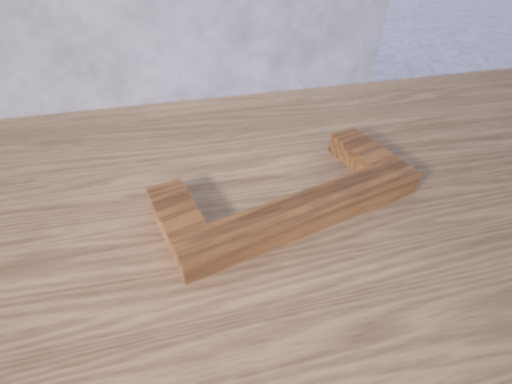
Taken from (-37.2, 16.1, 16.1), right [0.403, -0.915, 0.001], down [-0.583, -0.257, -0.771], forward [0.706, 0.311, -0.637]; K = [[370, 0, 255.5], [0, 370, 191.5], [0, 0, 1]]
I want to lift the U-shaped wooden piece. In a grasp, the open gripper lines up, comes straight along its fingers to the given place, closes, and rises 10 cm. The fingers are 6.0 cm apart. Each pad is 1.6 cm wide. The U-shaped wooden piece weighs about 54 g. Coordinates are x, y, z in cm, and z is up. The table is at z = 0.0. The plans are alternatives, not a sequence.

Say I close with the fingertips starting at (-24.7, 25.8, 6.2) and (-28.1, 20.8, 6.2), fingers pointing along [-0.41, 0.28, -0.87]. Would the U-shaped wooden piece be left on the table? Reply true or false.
true

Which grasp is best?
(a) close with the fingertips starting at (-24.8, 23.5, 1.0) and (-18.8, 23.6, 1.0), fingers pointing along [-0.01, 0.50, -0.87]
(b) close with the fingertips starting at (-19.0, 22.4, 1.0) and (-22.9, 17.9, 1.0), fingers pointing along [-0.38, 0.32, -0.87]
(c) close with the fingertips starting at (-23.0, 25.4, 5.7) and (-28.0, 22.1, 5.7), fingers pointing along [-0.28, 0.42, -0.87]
(b)

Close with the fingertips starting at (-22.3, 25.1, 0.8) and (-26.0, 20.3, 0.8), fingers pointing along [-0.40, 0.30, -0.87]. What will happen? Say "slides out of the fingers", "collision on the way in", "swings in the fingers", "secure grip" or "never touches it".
secure grip

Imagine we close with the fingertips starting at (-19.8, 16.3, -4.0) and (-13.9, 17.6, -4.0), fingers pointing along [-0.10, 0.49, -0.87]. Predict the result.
A finger hits the table on the way in.

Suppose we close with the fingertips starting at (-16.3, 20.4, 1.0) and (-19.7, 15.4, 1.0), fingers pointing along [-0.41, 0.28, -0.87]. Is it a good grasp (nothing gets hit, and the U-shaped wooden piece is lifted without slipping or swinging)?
Yes.

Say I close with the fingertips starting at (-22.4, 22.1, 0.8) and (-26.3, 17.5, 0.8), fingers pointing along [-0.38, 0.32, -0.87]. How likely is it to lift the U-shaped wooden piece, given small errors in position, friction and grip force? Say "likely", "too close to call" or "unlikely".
unlikely
